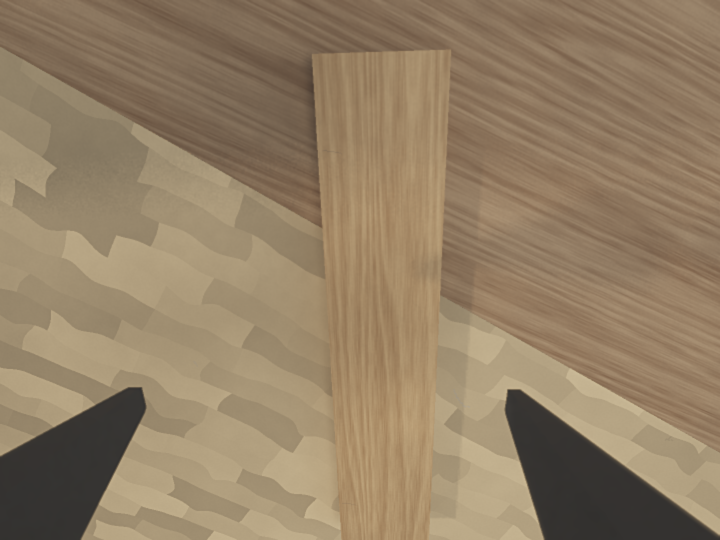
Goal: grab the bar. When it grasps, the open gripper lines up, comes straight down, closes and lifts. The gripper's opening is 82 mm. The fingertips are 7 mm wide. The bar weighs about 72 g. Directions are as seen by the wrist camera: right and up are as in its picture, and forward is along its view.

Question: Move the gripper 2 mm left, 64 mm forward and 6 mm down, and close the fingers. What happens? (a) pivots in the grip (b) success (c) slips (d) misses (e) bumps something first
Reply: d

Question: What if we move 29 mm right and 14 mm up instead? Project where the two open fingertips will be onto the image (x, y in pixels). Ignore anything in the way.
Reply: (272, 335) and (635, 336)

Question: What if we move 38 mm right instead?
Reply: (310, 397) and (674, 399)
